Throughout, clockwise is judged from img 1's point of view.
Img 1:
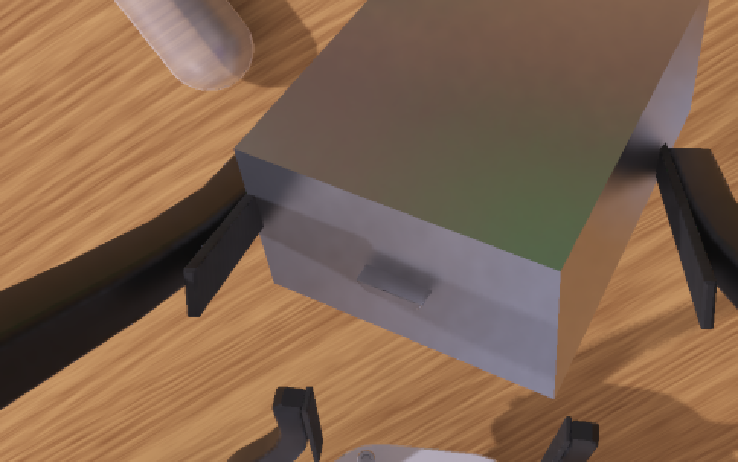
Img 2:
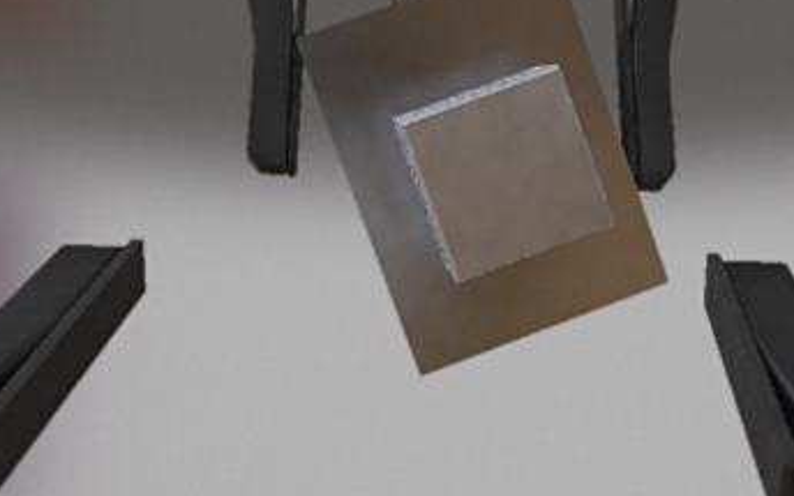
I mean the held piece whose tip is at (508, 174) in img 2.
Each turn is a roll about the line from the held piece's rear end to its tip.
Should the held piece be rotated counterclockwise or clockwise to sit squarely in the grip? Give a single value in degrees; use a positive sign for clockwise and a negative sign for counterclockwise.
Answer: -23
